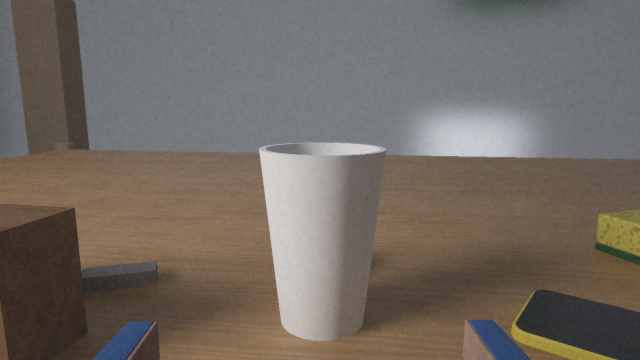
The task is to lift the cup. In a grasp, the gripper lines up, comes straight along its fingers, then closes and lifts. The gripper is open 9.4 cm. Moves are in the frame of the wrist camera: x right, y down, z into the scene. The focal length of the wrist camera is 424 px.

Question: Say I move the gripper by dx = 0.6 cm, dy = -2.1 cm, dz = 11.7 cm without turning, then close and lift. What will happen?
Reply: It's held firmly, and lifts cleanly.

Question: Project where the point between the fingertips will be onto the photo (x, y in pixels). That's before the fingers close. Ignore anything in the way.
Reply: (326, 227)

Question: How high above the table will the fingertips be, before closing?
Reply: 6.3 cm

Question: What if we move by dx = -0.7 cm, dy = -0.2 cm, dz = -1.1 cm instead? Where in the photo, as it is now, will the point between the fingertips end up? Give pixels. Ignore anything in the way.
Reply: (287, 347)

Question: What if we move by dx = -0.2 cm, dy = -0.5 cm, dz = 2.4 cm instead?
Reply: (307, 301)
